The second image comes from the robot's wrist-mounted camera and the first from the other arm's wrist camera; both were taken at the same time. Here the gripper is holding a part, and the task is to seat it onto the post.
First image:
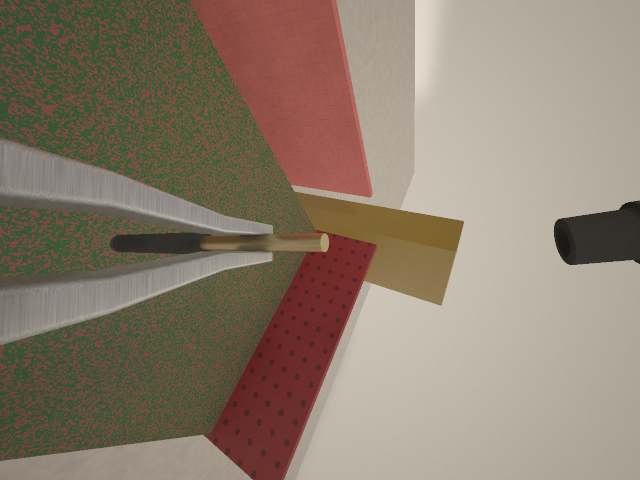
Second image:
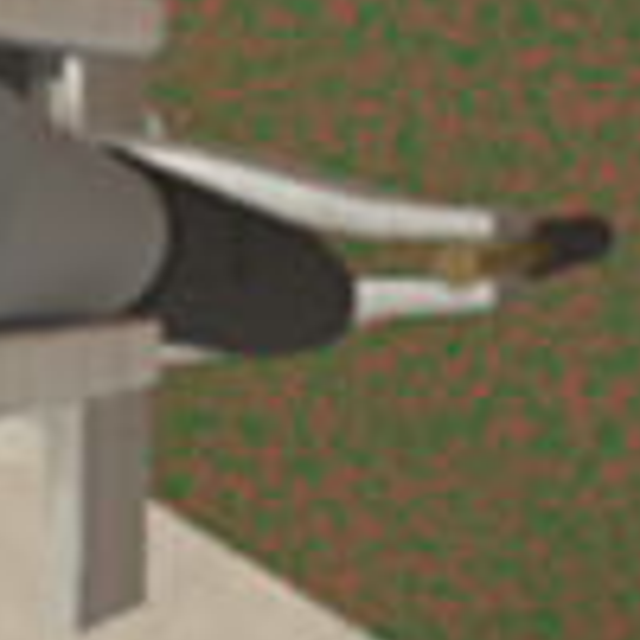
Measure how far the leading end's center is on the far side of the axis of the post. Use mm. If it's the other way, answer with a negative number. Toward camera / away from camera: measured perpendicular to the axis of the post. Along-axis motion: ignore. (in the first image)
-1.8
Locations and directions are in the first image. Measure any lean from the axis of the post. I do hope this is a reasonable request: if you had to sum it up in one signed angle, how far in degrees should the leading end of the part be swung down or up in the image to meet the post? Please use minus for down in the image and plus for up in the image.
+8°
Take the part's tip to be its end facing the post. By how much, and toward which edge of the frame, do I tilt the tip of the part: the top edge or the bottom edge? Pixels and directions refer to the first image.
8° toward the top edge
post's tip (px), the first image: x=324, y=242
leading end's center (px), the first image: x=562, y=241
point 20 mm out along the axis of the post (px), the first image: x=380, y=242
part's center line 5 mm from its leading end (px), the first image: x=592, y=238
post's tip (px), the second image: x=456, y=267
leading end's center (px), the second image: x=307, y=298
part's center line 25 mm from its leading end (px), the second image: x=226, y=275
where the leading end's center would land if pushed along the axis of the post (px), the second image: x=444, y=268
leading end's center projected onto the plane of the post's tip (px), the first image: x=322, y=242
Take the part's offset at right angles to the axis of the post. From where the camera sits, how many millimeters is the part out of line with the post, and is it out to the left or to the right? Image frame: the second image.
1.8 mm, to the left
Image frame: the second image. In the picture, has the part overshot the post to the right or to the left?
It has overshot to the left.
